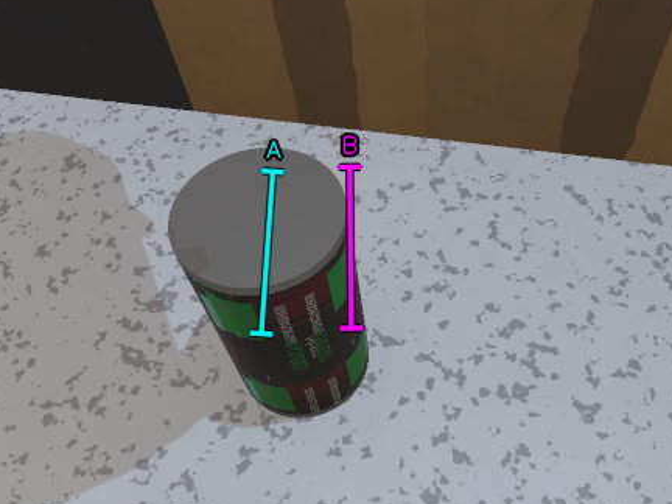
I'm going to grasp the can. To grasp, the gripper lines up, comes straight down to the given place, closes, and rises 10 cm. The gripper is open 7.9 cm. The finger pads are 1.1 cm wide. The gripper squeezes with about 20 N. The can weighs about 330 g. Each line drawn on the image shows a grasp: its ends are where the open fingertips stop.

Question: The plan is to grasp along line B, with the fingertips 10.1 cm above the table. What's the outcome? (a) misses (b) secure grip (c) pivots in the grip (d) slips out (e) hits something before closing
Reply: d
